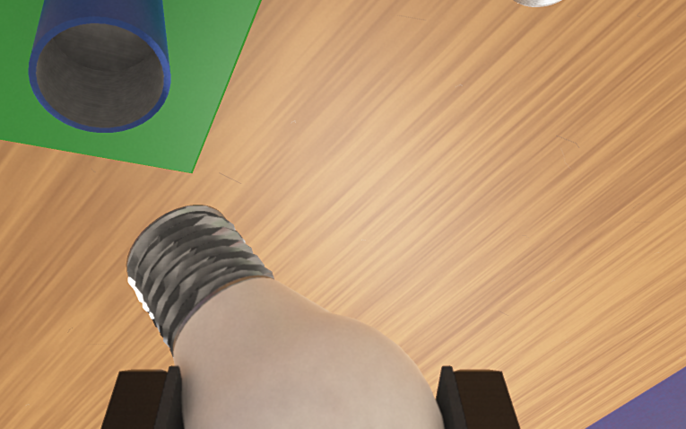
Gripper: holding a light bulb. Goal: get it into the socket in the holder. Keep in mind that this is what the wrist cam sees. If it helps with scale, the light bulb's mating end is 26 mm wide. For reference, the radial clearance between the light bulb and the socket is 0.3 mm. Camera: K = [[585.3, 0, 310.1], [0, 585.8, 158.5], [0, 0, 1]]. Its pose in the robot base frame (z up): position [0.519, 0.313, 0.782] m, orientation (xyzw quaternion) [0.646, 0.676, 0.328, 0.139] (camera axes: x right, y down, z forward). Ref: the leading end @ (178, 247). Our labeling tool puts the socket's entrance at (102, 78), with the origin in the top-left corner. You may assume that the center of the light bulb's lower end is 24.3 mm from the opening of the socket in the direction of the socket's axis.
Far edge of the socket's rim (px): (105, 127)
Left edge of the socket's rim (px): (36, 78)
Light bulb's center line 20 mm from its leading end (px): (219, 307)
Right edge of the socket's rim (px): (163, 79)
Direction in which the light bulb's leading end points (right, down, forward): [-0.57, -0.53, 0.63]
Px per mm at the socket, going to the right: 4.8
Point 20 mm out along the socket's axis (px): (98, 132)
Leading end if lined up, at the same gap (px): (98, 145)
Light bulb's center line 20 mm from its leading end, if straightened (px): (185, 320)
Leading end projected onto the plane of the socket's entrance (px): (172, 178)
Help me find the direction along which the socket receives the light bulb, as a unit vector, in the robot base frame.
[0.00, 0.00, -1.00]
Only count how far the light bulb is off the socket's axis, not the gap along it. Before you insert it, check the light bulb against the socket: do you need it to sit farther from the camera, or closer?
Closer
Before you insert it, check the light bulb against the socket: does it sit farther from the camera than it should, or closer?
Farther
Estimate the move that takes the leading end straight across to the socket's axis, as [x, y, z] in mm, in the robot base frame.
[-30.1, -14.6, 0.0]
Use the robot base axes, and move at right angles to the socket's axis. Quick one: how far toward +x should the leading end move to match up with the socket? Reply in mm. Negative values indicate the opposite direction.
-30
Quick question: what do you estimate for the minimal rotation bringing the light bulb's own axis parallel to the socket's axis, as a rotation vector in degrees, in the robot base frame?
[21, 3, 0]
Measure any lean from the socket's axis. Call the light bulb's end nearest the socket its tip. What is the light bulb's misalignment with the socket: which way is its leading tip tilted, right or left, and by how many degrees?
Left, 20.9 degrees
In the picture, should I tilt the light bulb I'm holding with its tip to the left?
No
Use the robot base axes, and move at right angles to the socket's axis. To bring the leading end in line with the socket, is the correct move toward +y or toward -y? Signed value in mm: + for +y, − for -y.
-15
